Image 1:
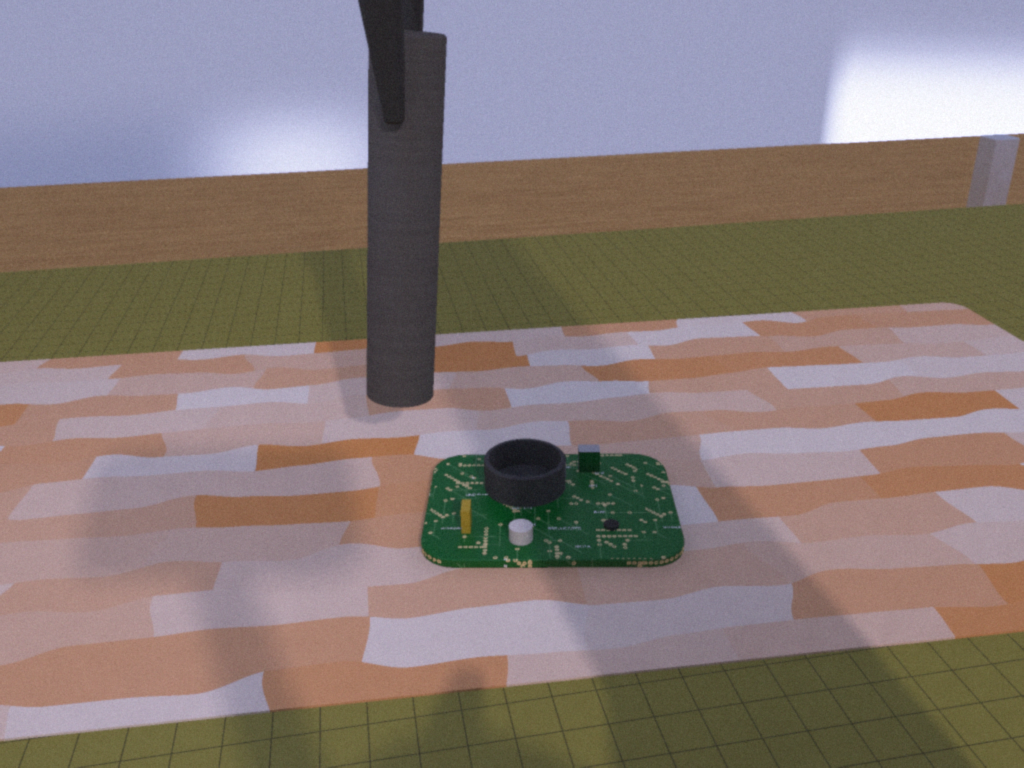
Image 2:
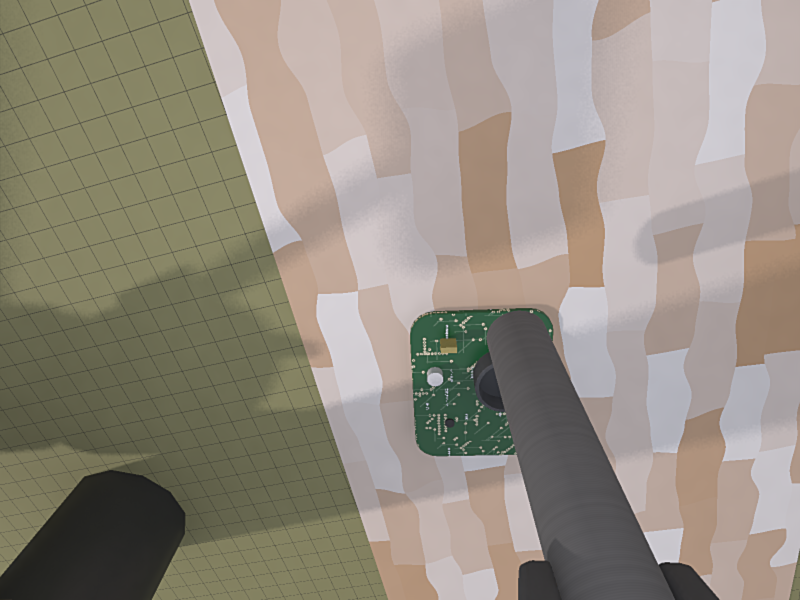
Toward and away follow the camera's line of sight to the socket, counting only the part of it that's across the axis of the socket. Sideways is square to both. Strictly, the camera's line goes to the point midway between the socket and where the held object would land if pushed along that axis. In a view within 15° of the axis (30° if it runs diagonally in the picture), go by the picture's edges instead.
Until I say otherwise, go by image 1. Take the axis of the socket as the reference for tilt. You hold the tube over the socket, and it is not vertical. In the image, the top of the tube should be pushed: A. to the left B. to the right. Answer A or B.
A

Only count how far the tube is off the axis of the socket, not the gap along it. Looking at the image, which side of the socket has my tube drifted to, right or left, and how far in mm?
Left, 41.3 mm

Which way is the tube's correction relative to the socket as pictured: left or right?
Right
